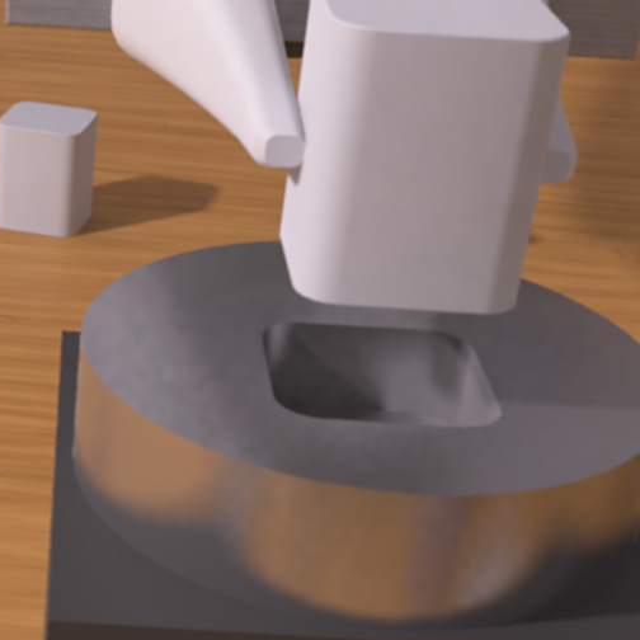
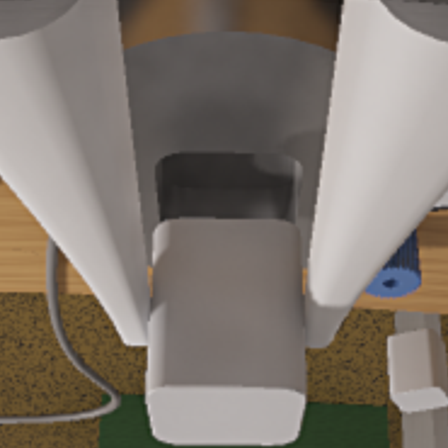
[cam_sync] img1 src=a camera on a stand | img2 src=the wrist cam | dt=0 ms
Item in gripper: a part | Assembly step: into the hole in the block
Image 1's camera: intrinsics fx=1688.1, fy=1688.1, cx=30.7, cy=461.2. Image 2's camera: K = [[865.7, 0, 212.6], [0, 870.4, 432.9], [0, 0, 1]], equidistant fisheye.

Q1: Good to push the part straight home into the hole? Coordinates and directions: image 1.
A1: Yes. It's lined up and straight, so guide it straight in.

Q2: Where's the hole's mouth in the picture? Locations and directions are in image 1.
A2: [376, 371]

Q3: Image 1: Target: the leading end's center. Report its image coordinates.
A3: [392, 267]

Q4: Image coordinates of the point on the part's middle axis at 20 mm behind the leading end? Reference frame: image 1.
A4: [420, 102]

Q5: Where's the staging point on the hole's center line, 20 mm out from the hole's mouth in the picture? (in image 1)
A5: [402, 217]

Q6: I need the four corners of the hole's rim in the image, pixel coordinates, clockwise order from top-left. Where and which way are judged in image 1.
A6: [258, 320], [465, 332], [509, 429], [277, 416]

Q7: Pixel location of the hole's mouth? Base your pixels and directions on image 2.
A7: [228, 197]

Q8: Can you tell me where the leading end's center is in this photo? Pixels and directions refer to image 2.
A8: [227, 257]

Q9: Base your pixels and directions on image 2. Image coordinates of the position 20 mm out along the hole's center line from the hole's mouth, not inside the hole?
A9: [227, 288]

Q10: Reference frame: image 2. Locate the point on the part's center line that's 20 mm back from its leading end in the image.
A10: [226, 358]

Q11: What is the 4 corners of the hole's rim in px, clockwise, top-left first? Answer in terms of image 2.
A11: [152, 152], [305, 154], [294, 237], [161, 235]

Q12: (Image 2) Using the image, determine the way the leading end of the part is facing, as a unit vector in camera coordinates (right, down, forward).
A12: [0.01, -0.94, 0.35]

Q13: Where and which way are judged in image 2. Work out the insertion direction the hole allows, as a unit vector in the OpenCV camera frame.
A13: [0.02, -0.94, 0.35]

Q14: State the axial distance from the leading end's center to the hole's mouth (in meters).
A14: 0.0136 m

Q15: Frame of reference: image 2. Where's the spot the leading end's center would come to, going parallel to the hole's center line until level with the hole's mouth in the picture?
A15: [227, 196]

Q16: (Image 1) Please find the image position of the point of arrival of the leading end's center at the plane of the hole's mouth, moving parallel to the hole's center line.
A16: [375, 371]

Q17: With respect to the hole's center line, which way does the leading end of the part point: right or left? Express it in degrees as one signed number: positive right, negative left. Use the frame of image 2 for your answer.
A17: -0.3
